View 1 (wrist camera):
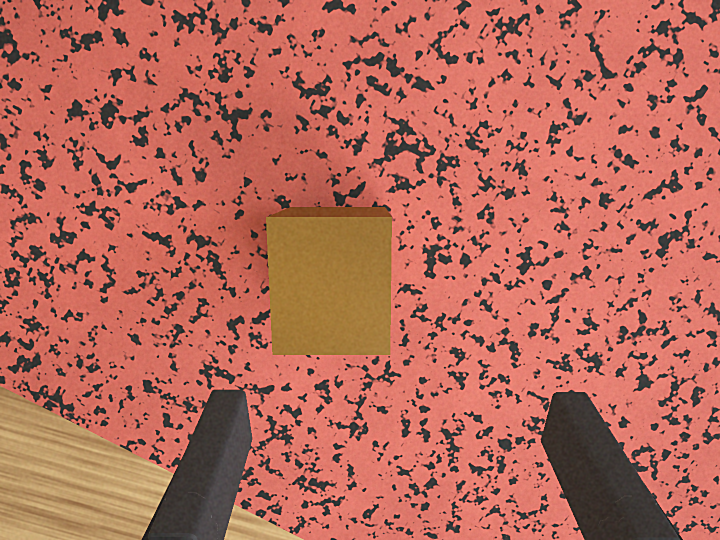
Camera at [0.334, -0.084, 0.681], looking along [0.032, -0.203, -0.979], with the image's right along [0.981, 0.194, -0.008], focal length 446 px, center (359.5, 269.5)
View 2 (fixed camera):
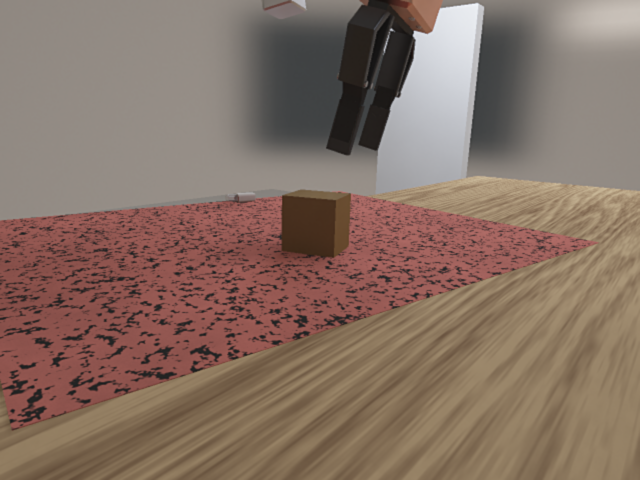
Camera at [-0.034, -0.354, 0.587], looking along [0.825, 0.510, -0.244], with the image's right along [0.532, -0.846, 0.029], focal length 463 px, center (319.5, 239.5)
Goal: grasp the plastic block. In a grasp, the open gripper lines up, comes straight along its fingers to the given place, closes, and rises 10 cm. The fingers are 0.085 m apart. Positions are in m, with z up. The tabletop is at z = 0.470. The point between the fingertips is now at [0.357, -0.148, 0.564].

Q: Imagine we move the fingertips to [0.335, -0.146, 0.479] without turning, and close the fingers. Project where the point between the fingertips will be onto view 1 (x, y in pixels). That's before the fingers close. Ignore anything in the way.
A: [340, 308]

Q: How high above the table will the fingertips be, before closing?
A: 0.009 m

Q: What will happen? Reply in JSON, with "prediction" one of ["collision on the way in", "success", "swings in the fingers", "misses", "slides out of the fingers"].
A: {"prediction": "success"}
